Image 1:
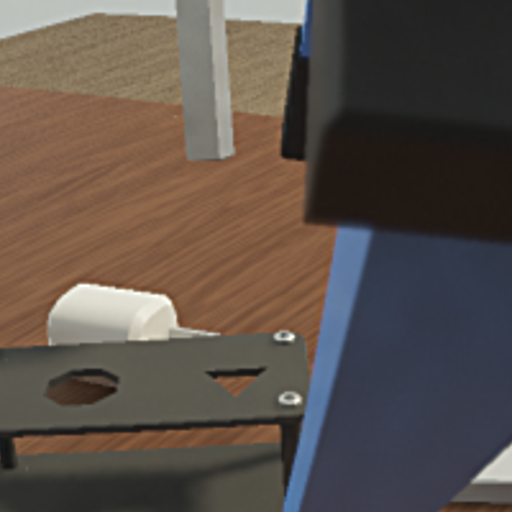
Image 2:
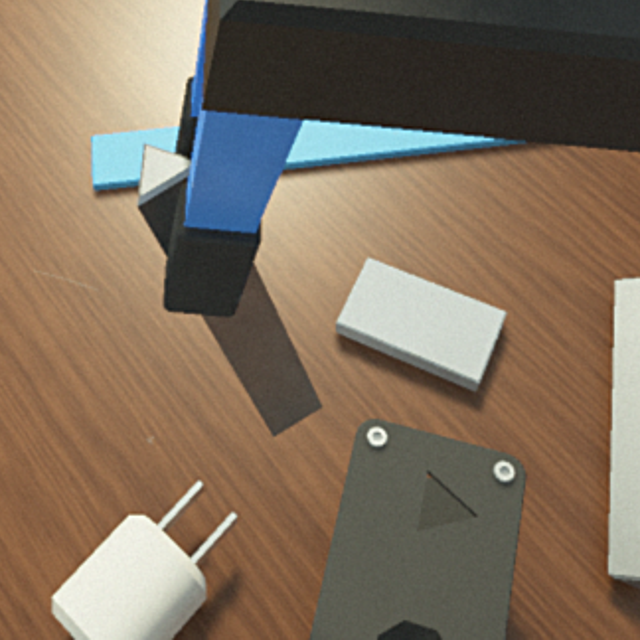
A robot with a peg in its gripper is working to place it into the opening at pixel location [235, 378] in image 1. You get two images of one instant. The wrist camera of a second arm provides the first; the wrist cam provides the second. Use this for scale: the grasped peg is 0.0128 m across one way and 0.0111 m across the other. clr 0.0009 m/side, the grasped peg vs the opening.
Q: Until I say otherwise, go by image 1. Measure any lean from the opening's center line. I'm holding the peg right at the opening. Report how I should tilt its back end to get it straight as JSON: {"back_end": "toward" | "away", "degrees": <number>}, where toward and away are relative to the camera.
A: {"back_end": "toward", "degrees": 13}
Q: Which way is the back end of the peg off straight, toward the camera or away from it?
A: Away from the camera, by 13°.
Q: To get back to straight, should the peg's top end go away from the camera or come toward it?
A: Toward
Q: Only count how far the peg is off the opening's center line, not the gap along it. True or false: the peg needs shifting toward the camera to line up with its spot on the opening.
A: True
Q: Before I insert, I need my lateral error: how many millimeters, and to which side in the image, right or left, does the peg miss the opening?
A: 1.3 mm, left
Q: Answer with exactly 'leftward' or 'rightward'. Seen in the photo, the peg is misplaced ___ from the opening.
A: leftward
